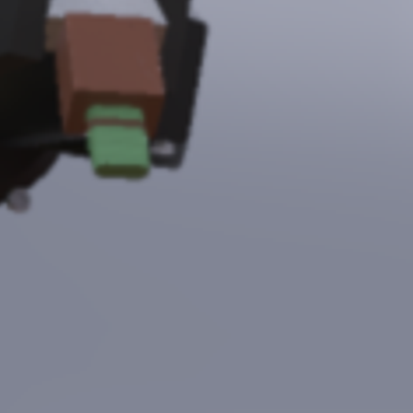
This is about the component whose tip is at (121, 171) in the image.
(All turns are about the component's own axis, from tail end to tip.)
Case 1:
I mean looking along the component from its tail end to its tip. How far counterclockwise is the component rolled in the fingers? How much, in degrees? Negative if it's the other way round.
-13
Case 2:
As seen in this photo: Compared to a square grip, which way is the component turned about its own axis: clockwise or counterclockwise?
Counterclockwise
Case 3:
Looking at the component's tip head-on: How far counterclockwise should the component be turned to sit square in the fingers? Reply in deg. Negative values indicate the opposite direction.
-13
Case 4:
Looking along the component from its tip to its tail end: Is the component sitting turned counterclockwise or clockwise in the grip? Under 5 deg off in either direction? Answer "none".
Counterclockwise
